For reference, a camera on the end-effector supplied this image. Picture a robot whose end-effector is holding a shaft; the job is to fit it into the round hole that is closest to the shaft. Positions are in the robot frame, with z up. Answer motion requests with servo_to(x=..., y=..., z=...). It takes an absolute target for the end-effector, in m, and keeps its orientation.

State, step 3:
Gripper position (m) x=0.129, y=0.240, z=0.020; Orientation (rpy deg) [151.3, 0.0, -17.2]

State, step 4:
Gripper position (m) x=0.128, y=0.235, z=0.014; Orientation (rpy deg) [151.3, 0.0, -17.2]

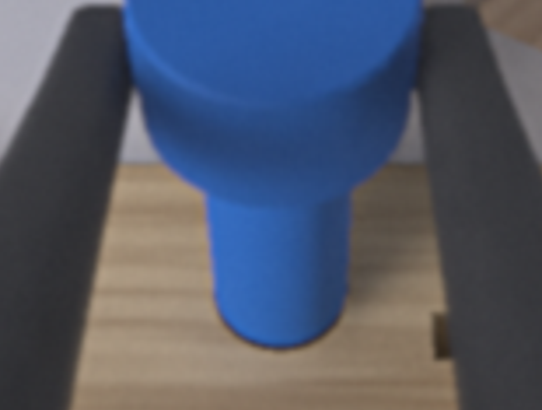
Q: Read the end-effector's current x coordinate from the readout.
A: 0.128 m

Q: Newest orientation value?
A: [151.3, 0.0, -17.2]
